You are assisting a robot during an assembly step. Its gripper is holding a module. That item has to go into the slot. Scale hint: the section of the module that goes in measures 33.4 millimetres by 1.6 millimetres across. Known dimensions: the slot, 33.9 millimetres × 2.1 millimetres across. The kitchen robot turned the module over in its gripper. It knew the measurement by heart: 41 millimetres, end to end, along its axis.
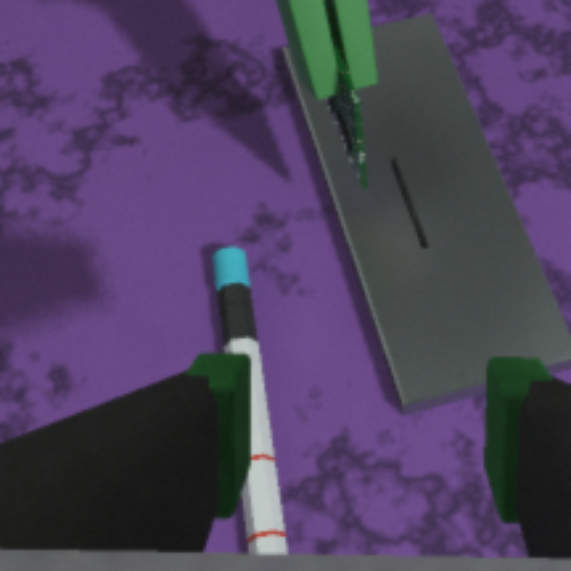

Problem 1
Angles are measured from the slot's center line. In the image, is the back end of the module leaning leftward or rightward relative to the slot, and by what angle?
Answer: Leftward, 2°
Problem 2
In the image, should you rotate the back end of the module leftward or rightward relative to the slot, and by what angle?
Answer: Rightward, 2°
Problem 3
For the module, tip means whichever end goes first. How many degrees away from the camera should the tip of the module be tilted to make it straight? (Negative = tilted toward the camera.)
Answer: -3°
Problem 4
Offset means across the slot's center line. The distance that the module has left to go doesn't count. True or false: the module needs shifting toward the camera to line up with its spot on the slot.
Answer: True
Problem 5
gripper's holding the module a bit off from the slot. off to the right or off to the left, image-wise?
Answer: to the left
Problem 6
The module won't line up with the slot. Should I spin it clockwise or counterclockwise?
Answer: Spin it 3° clockwise.
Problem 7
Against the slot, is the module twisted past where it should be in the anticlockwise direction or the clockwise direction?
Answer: anticlockwise
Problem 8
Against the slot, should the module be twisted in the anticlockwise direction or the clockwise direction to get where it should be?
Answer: clockwise
